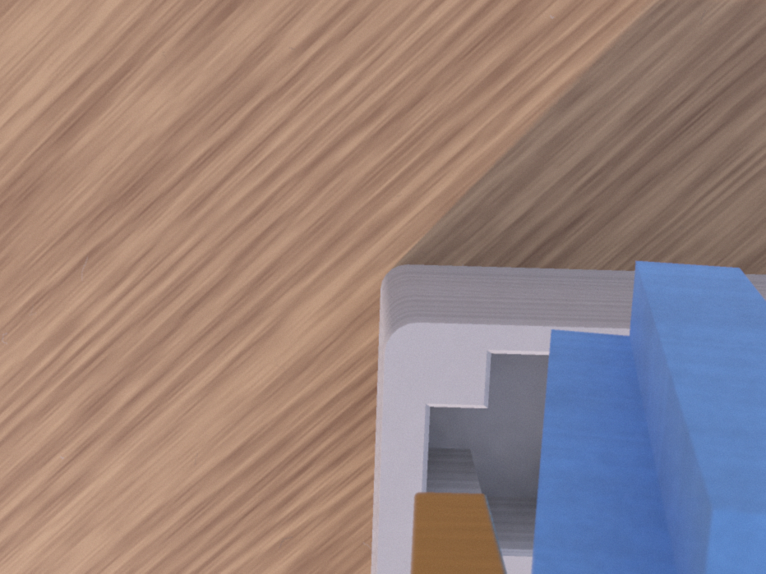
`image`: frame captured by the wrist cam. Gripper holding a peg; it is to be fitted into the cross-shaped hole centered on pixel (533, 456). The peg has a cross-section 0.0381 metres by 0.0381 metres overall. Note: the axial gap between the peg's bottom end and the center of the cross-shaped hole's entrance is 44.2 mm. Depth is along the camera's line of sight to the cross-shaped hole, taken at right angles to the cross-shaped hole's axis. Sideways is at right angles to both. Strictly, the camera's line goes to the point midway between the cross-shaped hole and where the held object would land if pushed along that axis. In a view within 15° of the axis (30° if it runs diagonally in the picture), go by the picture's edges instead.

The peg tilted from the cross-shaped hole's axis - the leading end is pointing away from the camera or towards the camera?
away
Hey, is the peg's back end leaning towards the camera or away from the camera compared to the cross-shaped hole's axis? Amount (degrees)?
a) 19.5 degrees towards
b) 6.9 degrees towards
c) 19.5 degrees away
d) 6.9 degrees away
b
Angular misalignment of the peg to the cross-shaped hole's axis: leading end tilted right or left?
right
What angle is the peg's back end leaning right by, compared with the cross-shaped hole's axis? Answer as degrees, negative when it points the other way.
-9.5
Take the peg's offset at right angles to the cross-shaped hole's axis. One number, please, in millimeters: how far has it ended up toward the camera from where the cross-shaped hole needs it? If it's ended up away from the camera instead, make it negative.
+20 mm
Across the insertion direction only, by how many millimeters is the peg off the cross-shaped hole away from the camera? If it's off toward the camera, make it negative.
-20 mm
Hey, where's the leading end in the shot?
(675, 386)
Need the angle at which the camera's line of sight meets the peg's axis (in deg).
19.1
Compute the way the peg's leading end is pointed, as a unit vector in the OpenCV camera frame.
[0.22, -0.20, 0.96]
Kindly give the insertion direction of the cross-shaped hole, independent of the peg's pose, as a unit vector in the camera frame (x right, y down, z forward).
[0.02, -0.21, 0.98]
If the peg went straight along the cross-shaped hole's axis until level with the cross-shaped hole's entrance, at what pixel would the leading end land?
(605, 309)
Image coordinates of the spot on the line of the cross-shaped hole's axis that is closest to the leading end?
(579, 570)
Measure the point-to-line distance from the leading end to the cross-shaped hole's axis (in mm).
34
